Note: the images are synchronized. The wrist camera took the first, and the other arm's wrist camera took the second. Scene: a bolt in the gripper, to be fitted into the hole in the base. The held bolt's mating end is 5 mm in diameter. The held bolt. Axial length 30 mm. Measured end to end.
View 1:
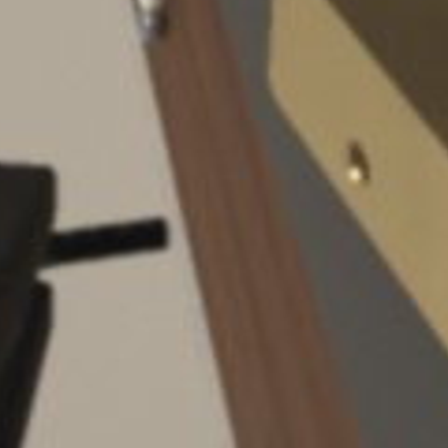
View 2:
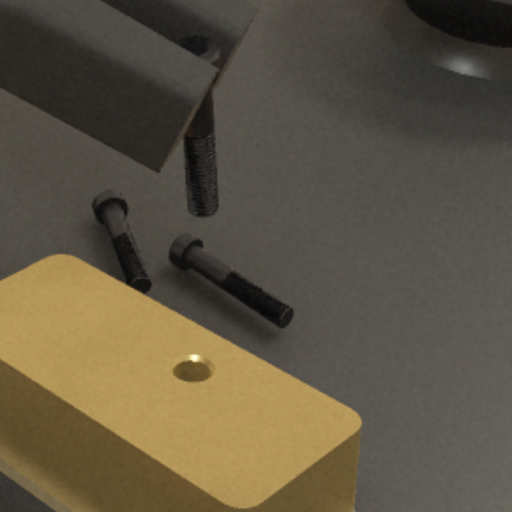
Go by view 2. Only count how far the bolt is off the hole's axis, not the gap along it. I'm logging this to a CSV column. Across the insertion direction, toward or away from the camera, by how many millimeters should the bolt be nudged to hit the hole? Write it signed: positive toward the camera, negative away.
1
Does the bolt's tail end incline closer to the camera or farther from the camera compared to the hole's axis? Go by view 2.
Closer
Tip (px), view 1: (164,233)
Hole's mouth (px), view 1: (357,163)
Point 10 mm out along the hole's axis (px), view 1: (295,184)
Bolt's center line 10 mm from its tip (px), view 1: (93,243)
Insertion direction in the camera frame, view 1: [0.89, -0.26, 0.37]
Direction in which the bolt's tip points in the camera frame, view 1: [0.90, -0.06, 0.44]
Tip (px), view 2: (203,208)
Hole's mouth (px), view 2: (192,368)
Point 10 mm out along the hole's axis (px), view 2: (193,316)
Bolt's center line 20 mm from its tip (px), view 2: (197,105)
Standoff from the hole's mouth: 30 mm
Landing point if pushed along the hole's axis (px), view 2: (197,365)
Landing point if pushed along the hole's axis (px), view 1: (356,168)
